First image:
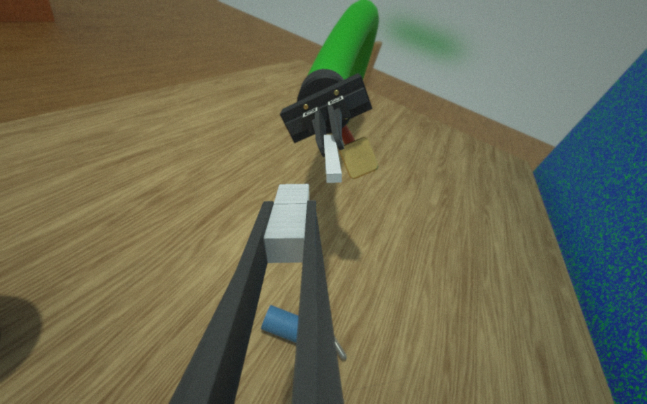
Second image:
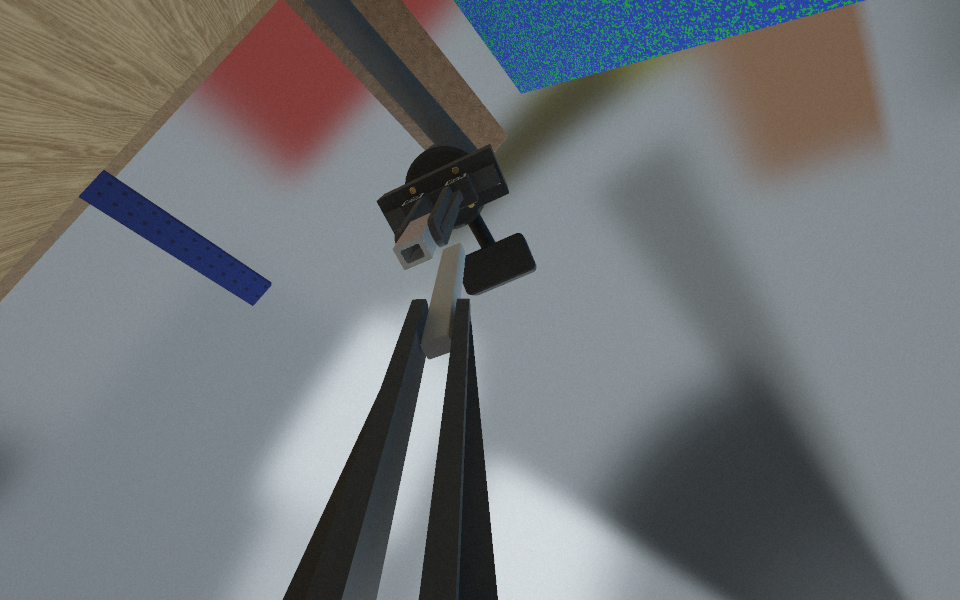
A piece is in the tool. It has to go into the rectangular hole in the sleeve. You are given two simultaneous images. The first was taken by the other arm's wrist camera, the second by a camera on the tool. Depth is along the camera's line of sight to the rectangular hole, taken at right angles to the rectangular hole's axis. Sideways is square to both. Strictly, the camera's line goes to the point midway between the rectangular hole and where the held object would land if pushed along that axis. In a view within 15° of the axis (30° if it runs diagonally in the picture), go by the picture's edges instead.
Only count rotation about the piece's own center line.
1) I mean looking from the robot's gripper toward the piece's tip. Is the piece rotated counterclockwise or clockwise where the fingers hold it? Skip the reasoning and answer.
counterclockwise
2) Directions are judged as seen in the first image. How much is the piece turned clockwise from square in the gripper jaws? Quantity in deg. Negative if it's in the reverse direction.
22
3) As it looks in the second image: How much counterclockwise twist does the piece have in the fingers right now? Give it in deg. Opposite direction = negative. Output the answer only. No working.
22
